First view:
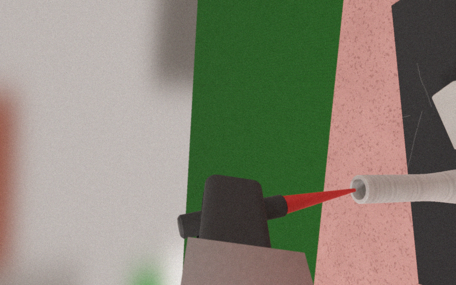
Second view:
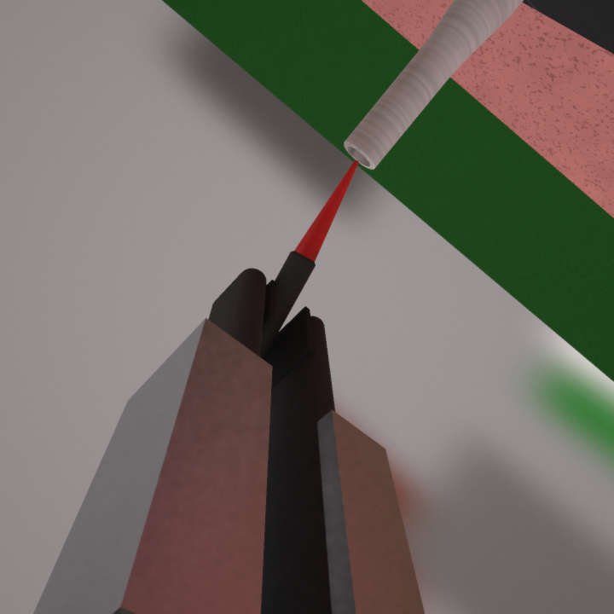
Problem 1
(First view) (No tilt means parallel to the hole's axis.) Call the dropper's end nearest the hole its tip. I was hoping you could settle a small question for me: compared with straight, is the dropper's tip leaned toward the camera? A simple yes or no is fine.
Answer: Yes
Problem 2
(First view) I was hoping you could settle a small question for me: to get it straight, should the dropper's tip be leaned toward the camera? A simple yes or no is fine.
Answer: No
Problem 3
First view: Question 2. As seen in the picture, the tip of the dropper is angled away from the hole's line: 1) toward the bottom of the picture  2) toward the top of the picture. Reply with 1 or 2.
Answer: 2
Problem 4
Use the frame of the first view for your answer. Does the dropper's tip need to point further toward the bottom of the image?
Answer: Yes
